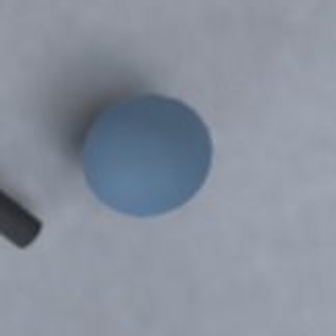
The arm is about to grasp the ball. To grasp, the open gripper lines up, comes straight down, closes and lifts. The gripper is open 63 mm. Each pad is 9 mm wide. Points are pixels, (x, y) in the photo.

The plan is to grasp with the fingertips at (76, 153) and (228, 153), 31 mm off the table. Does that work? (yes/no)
yes
